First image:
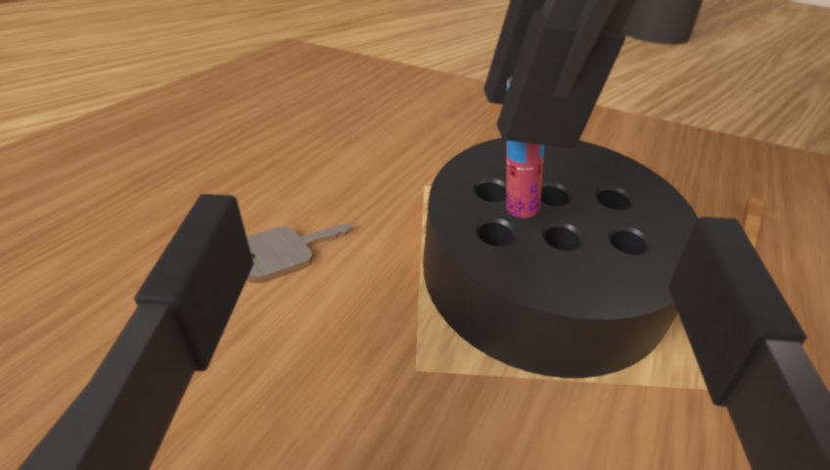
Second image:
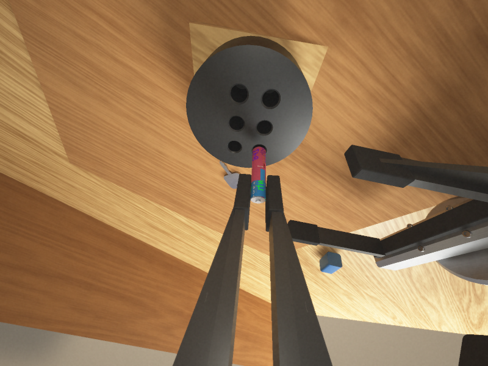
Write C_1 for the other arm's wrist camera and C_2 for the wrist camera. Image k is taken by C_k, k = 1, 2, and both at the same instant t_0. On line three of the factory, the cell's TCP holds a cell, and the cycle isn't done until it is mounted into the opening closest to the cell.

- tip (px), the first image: (523, 207)
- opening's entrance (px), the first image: (496, 231)
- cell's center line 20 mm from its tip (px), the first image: (524, 156)
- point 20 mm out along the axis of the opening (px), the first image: (506, 183)
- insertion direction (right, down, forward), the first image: [-0.05, 0.72, 0.69]
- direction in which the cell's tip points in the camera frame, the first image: [0.11, 0.70, 0.70]
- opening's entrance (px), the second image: (259, 150)
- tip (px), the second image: (259, 151)
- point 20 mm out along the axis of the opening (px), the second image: (258, 166)
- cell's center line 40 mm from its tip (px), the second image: (258, 194)
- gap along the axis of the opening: 10 mm
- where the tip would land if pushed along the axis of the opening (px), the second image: (259, 143)
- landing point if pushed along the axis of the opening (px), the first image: (517, 230)
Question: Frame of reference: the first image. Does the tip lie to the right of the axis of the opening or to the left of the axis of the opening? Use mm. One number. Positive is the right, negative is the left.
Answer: 7
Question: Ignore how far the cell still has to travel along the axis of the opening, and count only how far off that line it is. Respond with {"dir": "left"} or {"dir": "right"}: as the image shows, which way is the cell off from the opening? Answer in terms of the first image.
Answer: {"dir": "right"}
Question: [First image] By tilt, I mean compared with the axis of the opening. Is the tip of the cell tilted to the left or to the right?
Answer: The tip is tilted to the right.
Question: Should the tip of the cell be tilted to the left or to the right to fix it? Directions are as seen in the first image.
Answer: The tip should be tilted to the left.
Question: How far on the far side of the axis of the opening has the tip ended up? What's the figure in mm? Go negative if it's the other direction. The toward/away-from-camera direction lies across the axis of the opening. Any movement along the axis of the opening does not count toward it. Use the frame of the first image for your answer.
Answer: 3
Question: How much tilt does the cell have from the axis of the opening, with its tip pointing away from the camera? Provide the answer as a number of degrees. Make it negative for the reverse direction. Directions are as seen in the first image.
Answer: 4
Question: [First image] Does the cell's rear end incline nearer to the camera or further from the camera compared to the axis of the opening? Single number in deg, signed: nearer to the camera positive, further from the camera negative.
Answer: 4
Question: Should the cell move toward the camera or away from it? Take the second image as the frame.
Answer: away
